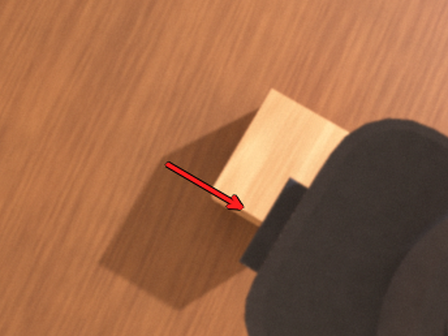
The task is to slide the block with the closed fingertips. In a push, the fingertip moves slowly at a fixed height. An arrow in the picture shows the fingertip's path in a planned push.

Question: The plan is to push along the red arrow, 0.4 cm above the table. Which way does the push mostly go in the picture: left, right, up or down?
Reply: right

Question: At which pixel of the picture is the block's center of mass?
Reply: [279, 167]

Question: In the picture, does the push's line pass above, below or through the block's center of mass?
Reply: Below it

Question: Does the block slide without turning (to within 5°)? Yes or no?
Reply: No
